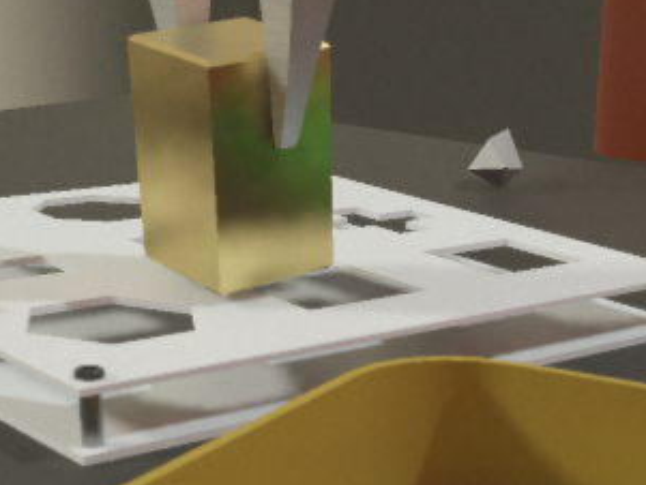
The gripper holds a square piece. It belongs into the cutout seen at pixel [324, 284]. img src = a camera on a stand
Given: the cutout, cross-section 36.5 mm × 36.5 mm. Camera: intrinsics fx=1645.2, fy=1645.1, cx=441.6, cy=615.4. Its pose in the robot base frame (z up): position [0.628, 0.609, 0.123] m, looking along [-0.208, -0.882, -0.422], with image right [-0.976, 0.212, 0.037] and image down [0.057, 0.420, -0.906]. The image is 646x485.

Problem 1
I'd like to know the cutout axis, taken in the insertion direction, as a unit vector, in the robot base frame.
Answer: [0.00, 0.00, -1.00]
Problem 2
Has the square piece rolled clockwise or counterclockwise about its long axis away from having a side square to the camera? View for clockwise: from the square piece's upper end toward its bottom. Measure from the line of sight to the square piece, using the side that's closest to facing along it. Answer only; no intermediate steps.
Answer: counterclockwise
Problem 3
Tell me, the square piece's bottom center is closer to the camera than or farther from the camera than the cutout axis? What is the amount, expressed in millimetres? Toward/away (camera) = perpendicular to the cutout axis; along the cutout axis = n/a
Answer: Can't tell exactly from this view: probably between 7.0 mm closer and 3.0 mm farther. I'd look again from closer, or from another side.
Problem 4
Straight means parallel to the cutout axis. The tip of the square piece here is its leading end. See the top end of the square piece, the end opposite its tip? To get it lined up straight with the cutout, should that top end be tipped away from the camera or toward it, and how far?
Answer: Away from the camera, 7 degrees.
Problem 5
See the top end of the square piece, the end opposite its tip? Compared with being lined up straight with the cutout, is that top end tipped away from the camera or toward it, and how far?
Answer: Toward the camera, 7 degrees.
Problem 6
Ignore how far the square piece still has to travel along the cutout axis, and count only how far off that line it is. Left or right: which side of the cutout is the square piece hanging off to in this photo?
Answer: left
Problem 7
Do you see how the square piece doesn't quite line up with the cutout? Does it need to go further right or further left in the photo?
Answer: It needs to go further right.
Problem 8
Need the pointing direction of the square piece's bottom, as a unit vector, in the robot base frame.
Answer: [-0.04, -0.11, -0.99]
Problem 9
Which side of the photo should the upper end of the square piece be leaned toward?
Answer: The right.
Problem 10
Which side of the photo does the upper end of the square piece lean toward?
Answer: The left.
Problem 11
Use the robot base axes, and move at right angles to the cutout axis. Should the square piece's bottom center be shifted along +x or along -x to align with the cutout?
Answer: -x
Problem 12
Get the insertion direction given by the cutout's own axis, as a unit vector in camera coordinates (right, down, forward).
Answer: [-0.04, 0.91, 0.42]
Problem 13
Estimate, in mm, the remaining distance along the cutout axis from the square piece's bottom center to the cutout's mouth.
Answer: 5.2 mm
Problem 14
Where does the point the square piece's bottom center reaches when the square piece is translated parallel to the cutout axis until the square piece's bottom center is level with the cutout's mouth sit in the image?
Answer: (239, 284)
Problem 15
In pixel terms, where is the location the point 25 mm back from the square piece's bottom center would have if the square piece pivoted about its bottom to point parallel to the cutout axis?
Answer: (237, 166)
